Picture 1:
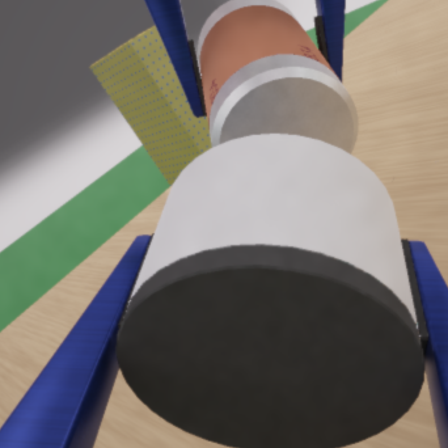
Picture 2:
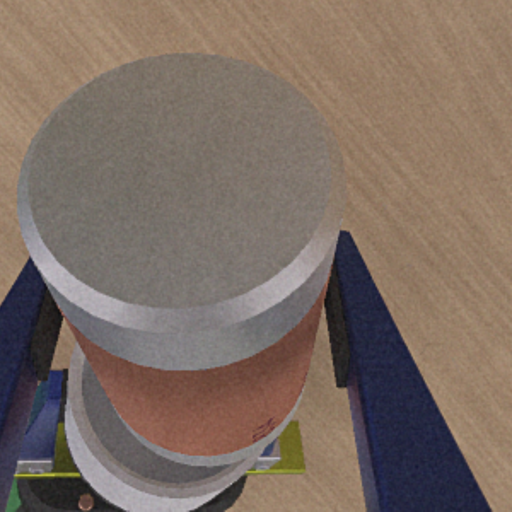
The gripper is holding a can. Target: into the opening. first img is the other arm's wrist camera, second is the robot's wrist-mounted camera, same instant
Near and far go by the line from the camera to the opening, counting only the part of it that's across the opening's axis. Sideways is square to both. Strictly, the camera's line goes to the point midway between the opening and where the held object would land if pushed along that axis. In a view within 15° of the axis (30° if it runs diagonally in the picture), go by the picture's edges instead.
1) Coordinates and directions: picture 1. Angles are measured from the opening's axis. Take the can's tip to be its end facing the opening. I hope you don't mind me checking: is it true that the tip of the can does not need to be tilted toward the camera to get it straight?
Yes
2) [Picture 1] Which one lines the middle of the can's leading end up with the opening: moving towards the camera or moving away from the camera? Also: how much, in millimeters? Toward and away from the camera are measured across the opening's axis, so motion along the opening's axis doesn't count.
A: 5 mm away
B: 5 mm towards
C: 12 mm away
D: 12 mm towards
A
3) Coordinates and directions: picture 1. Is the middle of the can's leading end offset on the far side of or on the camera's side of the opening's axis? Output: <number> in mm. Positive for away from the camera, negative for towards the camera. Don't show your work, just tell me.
-5
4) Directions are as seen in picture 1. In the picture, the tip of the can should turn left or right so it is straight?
left
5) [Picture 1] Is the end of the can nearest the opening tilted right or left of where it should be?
right
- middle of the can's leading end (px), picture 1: (287, 140)
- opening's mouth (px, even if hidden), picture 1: (278, 231)
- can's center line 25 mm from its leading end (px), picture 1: (272, 101)
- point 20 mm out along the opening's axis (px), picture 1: (283, 180)
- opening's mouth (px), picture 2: (175, 378)
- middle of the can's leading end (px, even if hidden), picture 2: (204, 359)
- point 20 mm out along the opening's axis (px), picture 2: (189, 352)
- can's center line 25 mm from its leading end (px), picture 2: (198, 313)
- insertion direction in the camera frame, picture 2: [-0.15, 0.59, 0.79]
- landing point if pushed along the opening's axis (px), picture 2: (179, 398)
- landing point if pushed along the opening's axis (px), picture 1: (281, 215)
